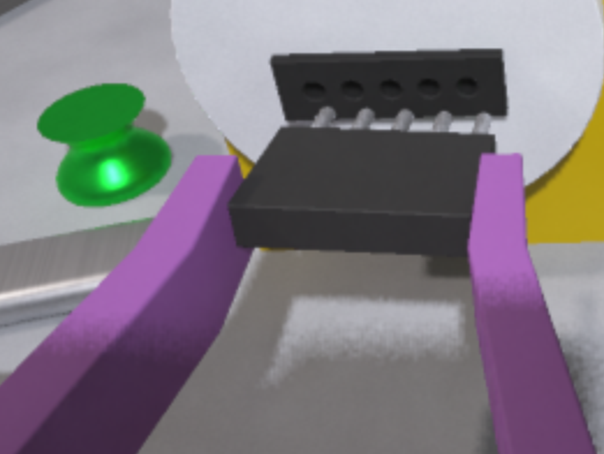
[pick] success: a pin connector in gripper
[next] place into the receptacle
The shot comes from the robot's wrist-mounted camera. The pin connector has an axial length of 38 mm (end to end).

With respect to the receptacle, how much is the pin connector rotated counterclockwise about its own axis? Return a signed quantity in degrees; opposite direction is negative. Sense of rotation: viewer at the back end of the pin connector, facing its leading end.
-2
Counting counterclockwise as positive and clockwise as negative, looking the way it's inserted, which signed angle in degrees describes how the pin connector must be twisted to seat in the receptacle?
2°
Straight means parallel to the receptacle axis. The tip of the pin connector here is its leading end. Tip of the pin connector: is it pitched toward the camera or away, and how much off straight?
Away, 4°
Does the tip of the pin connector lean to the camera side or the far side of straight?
It leans to the far side, by 4°.
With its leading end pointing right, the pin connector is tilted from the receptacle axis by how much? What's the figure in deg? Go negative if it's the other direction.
6
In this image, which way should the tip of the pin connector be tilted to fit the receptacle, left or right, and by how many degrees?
Left, 6 degrees
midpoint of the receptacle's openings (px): (390, 89)
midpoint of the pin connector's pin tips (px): (406, 116)
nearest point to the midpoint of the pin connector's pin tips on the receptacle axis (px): (384, 111)
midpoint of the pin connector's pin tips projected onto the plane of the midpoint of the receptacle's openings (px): (411, 94)
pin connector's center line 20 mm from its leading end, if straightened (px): (389, 181)
